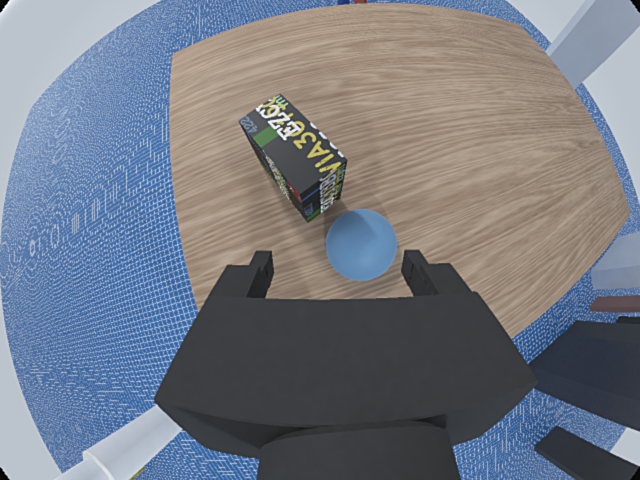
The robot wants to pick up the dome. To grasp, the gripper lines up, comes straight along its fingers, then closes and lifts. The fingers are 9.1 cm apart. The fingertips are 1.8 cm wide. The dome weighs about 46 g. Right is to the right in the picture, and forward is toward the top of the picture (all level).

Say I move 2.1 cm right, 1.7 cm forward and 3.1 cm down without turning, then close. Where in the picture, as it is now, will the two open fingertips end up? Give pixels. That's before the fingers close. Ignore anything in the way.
(306, 244) and (412, 243)

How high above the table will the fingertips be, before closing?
2.4 cm

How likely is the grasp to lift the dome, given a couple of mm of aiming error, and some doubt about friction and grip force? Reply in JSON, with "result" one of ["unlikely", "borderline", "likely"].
{"result": "unlikely"}

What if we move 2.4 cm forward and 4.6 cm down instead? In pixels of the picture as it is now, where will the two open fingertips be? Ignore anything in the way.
(284, 238) and (385, 238)

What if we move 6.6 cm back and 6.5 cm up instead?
(245, 393) and (441, 386)
